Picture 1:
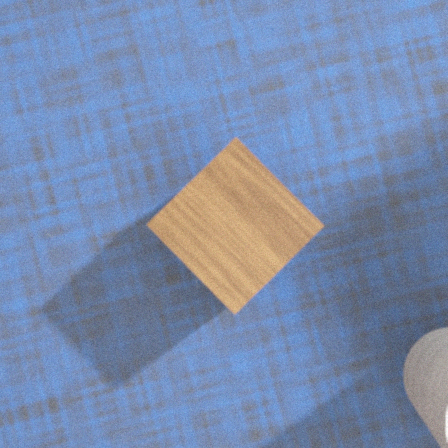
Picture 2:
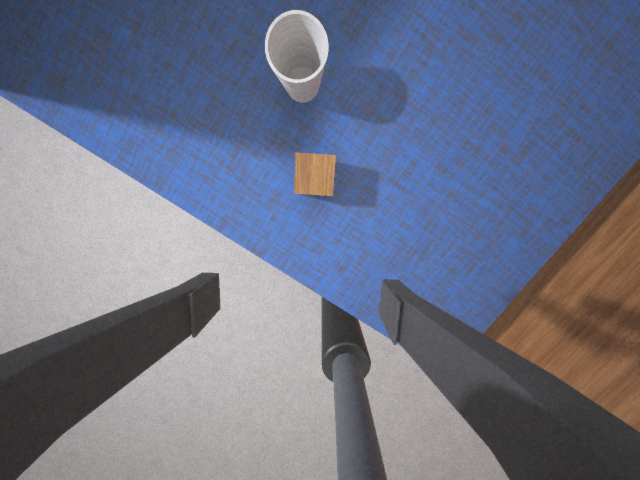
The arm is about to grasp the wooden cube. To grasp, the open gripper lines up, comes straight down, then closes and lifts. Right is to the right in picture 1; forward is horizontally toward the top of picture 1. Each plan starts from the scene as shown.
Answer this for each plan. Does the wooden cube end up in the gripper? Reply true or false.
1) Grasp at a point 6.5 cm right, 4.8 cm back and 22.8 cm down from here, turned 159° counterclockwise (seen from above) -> true
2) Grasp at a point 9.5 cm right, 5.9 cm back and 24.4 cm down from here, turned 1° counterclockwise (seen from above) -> false
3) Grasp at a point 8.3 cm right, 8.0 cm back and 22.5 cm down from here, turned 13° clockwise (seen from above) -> true
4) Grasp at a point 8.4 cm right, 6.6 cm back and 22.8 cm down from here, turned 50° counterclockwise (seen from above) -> false
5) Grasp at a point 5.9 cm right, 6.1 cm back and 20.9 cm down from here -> true
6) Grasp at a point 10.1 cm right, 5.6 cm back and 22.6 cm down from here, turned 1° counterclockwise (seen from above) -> false
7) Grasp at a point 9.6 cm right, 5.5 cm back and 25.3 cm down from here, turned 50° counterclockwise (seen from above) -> false
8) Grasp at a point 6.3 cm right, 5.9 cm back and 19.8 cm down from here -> false
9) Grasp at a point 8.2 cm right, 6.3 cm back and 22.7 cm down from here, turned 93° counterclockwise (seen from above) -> true
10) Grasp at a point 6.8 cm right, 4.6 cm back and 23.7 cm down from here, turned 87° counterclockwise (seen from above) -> true
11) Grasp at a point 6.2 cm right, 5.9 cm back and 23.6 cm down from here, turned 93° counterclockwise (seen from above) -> true
